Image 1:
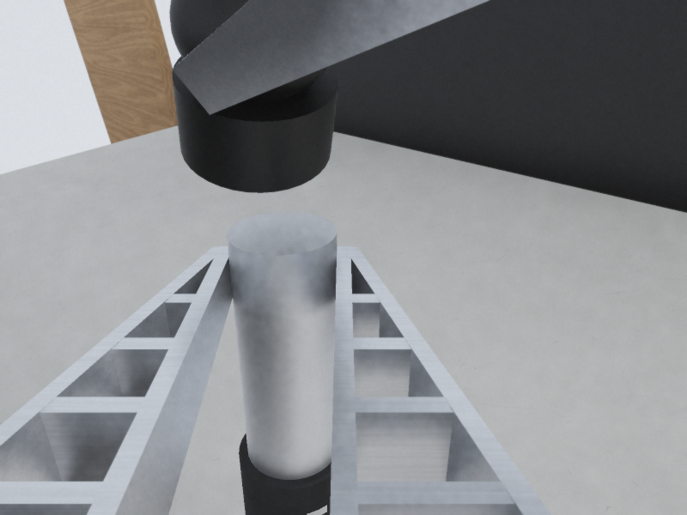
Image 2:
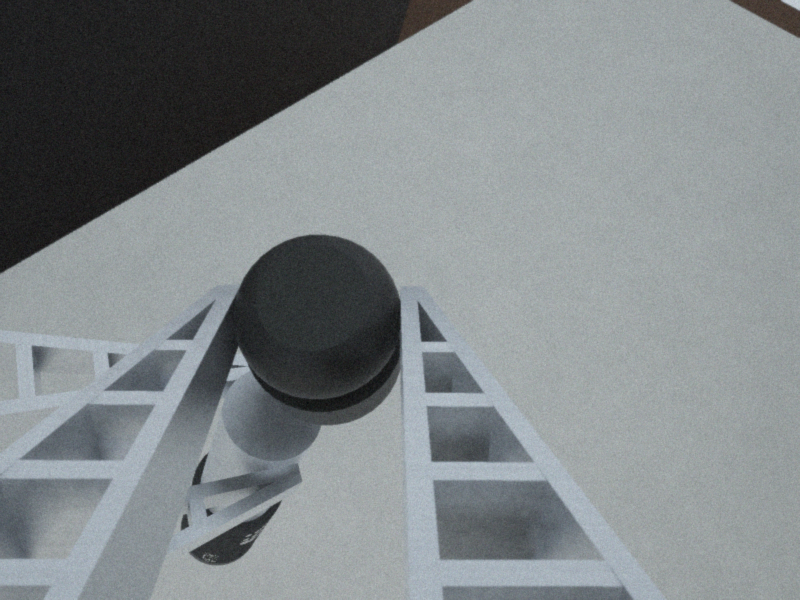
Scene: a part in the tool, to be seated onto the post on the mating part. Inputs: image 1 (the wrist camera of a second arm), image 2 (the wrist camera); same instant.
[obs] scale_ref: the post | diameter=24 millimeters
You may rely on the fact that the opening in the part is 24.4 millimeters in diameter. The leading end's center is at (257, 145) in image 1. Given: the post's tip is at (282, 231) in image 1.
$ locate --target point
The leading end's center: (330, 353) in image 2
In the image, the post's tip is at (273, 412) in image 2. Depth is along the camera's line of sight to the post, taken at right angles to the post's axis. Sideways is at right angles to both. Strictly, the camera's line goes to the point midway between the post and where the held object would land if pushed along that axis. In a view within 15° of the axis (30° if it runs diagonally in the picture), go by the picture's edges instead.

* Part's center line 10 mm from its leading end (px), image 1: (257, 106)
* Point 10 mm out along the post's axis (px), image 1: (280, 188)
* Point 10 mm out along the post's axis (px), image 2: (281, 396)
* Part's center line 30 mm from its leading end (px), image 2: (317, 312)
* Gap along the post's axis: 16.0 mm
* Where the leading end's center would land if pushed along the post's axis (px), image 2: (315, 381)
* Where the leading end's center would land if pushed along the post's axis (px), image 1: (261, 211)

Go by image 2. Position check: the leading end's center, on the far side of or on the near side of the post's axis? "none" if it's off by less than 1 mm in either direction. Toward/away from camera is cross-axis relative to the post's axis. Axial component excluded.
Far side

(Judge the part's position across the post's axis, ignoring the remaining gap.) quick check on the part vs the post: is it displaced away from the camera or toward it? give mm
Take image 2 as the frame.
away from the camera, 12.3 mm

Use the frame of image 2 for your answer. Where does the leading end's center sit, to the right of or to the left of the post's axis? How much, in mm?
Right, 5.5 mm

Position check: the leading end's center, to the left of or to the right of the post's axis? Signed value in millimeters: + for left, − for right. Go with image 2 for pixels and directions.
-5.5

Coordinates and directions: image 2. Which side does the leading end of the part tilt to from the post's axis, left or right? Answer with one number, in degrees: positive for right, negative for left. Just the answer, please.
12

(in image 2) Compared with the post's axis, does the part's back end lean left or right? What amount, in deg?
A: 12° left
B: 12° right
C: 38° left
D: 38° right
A

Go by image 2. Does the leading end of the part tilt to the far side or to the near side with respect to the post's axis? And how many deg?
Far side, 18°

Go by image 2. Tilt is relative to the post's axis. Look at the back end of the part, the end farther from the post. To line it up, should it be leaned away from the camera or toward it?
Away
